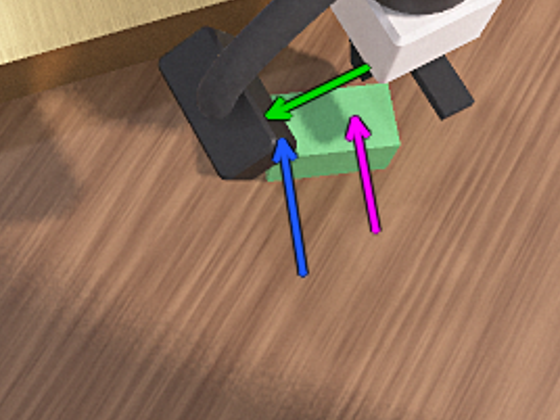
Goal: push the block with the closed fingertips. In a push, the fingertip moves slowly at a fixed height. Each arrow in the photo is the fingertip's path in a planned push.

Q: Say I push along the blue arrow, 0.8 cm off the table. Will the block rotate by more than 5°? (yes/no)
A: yes
